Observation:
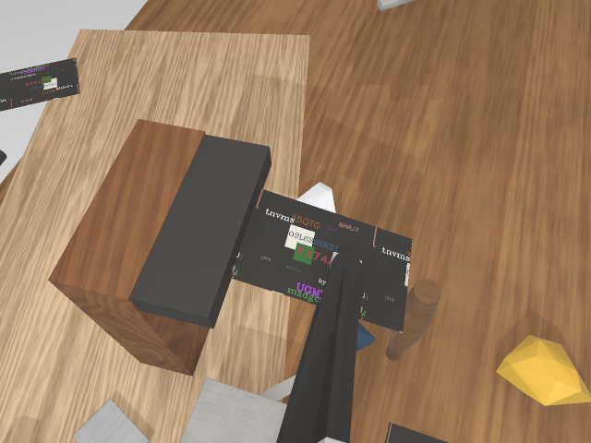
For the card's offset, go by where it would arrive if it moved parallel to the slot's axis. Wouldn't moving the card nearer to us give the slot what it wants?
No
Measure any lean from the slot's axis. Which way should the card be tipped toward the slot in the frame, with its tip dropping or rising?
dropping
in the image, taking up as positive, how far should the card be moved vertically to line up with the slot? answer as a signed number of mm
+7.5 mm
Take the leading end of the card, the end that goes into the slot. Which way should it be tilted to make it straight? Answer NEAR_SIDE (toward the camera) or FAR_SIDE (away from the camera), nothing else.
FAR_SIDE
